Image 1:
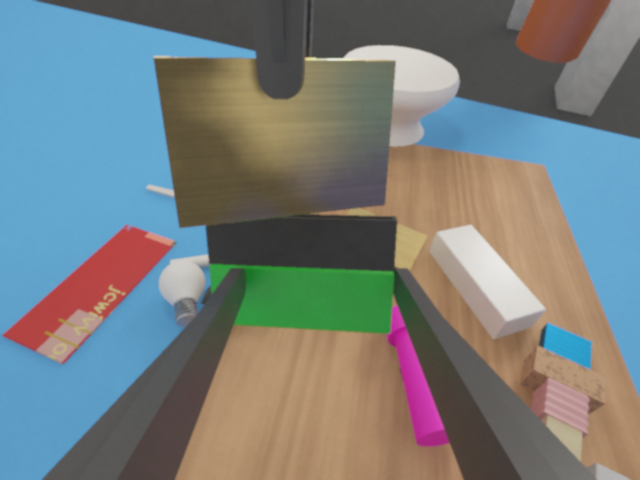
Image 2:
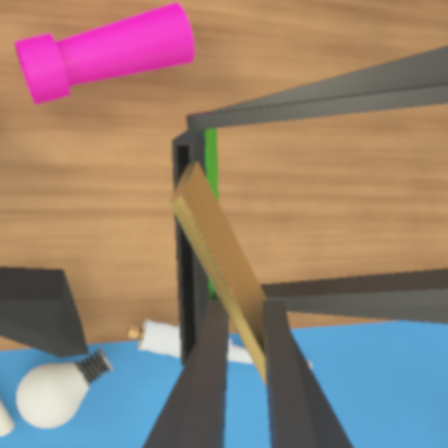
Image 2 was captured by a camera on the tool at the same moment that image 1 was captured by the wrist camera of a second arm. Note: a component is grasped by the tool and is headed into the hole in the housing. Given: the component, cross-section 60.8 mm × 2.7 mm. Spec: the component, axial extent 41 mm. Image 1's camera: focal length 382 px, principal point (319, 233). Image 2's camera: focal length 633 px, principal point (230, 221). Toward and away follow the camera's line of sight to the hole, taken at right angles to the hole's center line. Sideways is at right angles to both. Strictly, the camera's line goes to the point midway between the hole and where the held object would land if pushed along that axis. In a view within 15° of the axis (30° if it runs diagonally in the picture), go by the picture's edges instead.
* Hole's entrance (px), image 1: (299, 215)
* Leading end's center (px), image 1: (289, 214)
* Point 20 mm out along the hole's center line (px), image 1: (298, 155)
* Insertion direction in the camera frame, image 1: [0.00, 0.96, 0.29]
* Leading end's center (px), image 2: (245, 267)
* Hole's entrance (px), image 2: (187, 259)
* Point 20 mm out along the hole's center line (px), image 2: (171, 286)
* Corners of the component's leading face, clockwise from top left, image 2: (187, 165), (197, 160), (298, 362), (289, 366)
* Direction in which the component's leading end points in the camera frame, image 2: [0.02, -0.25, 0.97]
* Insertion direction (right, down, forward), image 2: [0.12, -0.27, 0.96]
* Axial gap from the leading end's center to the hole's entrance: 4.6 mm
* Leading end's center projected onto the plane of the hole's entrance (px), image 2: (247, 261)
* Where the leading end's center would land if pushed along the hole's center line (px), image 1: (289, 229)
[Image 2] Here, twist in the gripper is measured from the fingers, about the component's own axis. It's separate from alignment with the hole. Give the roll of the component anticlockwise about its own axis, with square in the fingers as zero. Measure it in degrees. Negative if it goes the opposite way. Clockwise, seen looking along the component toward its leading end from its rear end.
25
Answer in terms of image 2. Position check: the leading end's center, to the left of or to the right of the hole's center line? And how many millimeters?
15.1 mm right
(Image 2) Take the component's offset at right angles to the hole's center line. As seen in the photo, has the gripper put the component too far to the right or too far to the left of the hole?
It has put it too far to the right.
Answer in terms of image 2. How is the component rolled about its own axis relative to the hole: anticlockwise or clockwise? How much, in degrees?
25 degrees anticlockwise
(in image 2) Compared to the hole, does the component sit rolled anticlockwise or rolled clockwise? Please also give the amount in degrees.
25 degrees anticlockwise
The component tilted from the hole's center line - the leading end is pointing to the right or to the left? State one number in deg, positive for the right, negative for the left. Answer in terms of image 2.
-5
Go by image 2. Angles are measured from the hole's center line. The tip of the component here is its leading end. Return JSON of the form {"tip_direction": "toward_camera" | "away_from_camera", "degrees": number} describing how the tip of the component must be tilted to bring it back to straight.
{"tip_direction": "toward_camera", "degrees": 3}
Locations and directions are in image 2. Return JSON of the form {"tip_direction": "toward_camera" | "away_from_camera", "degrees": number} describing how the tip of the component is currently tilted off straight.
{"tip_direction": "away_from_camera", "degrees": 3}
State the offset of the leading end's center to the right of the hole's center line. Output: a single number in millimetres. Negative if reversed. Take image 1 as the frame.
-3.2
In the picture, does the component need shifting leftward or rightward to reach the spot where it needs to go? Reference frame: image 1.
It needs shifting rightward.
